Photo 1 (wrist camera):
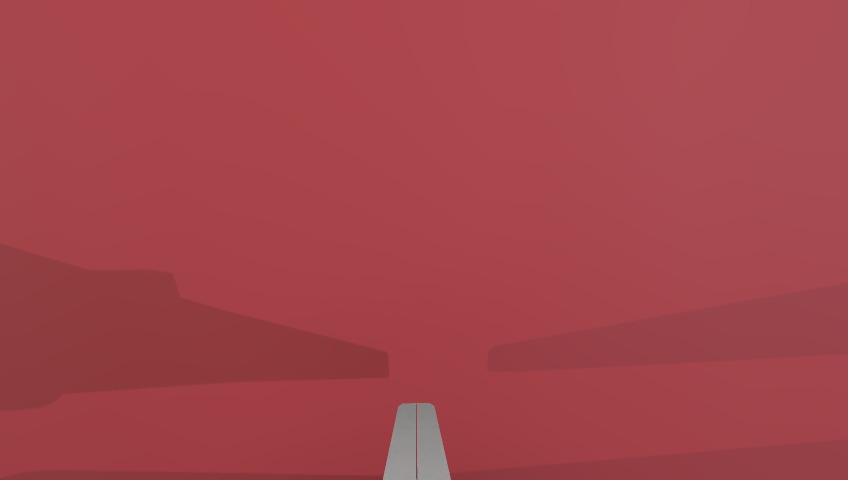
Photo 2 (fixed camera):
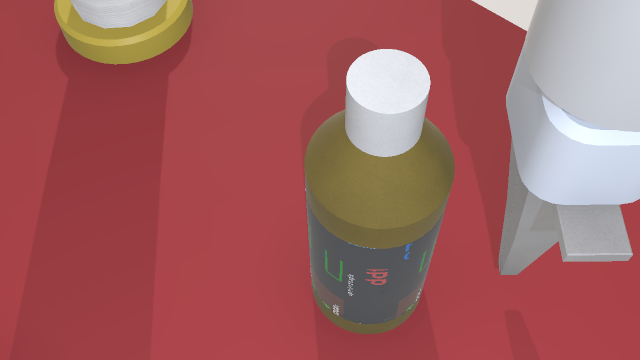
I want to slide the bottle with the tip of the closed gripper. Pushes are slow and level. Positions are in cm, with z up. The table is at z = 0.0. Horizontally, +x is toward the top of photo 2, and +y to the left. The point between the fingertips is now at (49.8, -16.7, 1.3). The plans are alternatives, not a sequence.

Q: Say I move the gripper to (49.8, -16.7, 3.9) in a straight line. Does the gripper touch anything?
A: No

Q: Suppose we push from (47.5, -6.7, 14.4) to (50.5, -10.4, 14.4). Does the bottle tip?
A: Yes.

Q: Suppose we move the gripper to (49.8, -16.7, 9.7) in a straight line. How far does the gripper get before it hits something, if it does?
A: All the way

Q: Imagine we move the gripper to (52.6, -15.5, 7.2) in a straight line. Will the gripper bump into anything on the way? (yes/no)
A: no
